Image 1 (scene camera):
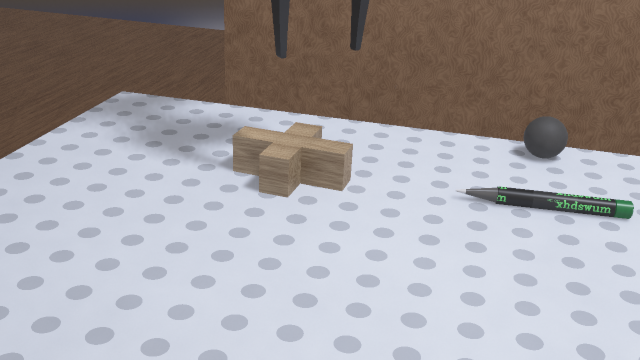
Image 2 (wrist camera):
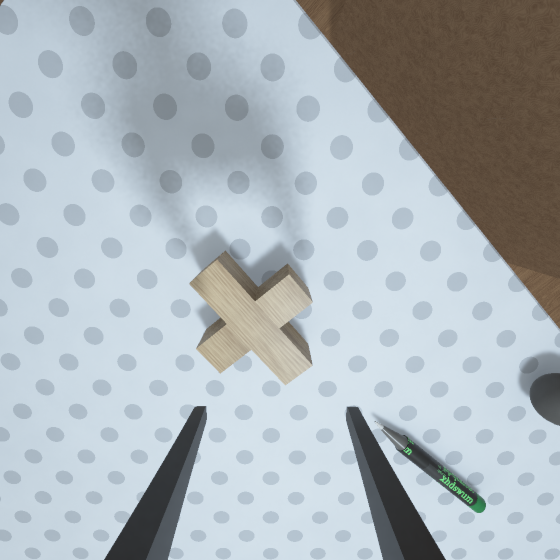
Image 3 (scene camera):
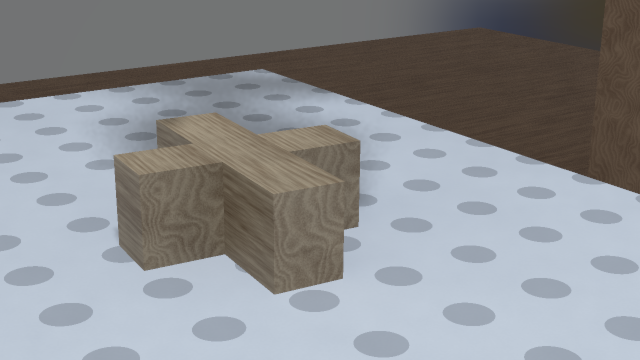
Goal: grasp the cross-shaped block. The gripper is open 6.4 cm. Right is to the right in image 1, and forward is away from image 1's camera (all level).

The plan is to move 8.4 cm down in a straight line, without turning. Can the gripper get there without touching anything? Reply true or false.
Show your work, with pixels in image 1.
Path of the gripper's tip: (319, 53) to (314, 151)
Height above the table: 10.7 cm to 2.3 cm
After 7.5 cm, a finger hits the cross-shaped block at (283, 148).
Answer: false
